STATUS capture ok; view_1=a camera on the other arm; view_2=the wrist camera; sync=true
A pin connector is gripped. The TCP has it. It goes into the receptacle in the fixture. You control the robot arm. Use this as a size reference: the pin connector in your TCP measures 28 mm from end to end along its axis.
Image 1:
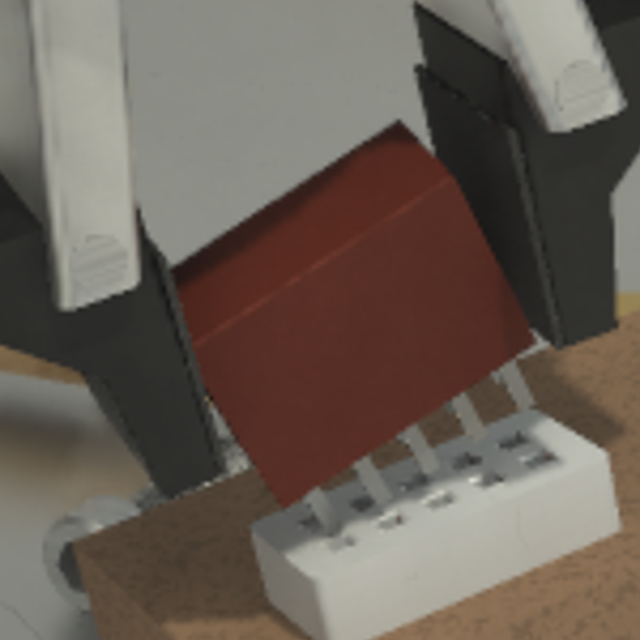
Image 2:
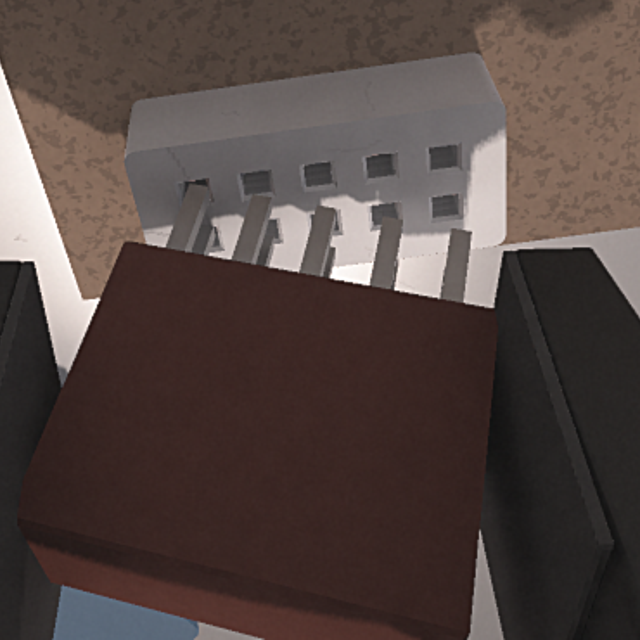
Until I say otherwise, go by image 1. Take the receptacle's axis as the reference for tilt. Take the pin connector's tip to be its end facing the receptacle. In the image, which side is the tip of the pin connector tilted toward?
Right
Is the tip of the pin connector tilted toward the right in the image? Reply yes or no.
yes
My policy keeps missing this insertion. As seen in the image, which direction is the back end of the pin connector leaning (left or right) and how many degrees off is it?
Left, 13 degrees
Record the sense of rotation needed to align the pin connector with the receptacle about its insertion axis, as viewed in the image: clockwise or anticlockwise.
anticlockwise
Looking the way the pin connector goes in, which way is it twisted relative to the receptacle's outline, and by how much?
Clockwise, 7°
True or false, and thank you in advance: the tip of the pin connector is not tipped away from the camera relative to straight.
False
